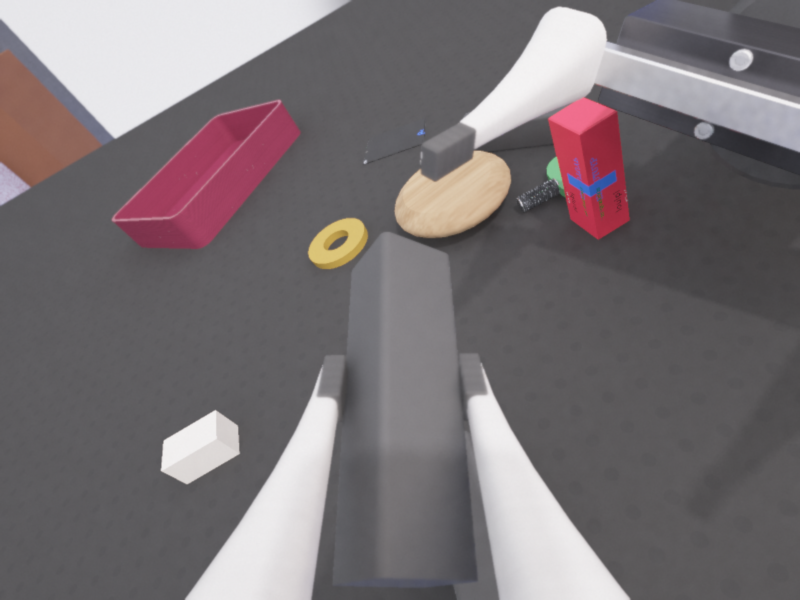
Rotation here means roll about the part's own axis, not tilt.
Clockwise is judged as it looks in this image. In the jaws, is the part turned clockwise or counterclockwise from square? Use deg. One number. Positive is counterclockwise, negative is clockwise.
-30
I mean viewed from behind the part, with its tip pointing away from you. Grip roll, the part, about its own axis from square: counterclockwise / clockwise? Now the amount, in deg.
30° clockwise
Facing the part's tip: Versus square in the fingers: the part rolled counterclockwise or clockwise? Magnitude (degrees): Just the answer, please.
30° counterclockwise
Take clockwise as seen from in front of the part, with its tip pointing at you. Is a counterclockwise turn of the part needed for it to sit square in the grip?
No
